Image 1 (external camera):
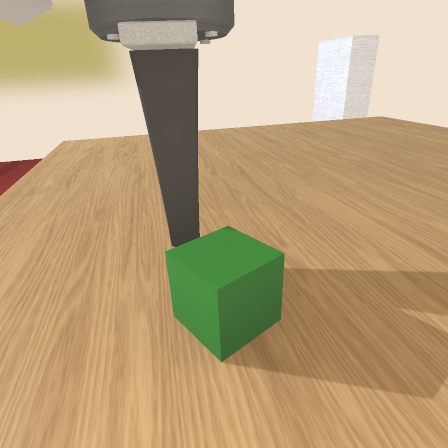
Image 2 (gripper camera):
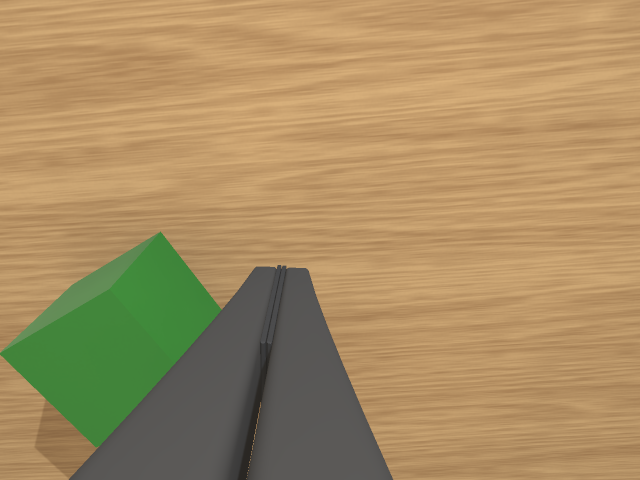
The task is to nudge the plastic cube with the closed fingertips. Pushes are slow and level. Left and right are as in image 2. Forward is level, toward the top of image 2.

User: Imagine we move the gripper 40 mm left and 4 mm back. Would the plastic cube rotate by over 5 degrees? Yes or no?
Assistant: Yes

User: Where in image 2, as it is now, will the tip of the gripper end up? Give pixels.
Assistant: (139, 301)

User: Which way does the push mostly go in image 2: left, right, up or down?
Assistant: left

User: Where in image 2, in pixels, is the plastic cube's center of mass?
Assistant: (129, 334)
